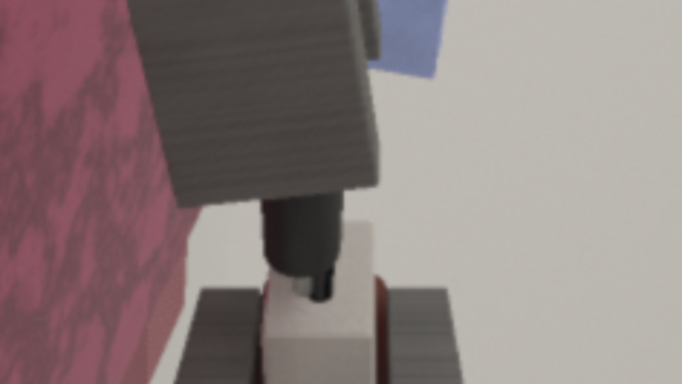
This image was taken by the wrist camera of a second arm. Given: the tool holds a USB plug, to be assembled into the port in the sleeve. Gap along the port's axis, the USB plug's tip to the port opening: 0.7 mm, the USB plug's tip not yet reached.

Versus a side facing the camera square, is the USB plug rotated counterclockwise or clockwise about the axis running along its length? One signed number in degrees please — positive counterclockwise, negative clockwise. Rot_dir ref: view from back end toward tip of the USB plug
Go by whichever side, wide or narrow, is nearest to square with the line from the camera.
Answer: -5
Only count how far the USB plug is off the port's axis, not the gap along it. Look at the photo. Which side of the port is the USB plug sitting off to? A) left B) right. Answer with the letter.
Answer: A
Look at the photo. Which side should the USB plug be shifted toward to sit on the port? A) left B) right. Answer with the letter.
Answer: B
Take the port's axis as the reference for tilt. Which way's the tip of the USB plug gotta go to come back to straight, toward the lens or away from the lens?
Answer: Toward
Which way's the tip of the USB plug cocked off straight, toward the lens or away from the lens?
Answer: Away
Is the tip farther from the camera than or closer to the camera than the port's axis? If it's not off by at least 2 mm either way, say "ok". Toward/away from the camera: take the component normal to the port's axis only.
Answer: ok
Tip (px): (305, 266)
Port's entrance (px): (320, 272)
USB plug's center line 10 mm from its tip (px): (304, 202)
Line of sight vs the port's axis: 46°
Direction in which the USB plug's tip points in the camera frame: [-0.01, 0.84, 0.55]
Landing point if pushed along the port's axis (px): (305, 271)
